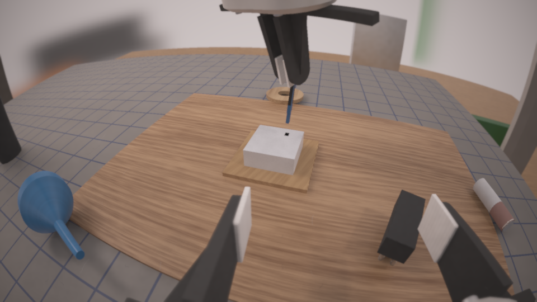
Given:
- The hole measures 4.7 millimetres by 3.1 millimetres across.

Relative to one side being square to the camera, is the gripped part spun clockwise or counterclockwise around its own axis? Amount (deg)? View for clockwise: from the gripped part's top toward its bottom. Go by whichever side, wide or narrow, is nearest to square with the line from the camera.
Unclear from this view: probably between 71 degrees clockwise and 17 degrees counterclockwise. I'd look again from closer, or from another side.
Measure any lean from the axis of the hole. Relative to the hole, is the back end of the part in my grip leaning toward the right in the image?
Yes
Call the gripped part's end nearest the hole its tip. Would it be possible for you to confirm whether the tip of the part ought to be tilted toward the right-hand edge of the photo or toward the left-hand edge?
It ought to be tilted toward the right-hand edge.
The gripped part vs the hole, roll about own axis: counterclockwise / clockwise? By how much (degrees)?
Unclear from this view: somewhere between 10 degrees clockwise and 77 degrees counterclockwise. I'd look again from closer, or from another side.
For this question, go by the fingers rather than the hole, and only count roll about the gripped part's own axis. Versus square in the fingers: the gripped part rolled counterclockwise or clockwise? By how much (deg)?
Unclear from this view: probably between 21 degrees counterclockwise and 108 degrees counterclockwise. A closer look or another angle would help.
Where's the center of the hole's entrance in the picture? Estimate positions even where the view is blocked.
(286, 134)
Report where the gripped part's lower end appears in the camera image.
(287, 122)
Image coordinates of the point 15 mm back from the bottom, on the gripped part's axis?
(290, 104)
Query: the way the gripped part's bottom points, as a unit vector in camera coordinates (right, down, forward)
[-0.10, 0.84, 0.53]
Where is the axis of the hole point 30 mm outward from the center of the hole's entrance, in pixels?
(288, 100)
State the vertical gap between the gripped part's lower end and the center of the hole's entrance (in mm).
12
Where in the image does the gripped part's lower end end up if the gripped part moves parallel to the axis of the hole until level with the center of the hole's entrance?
(286, 135)
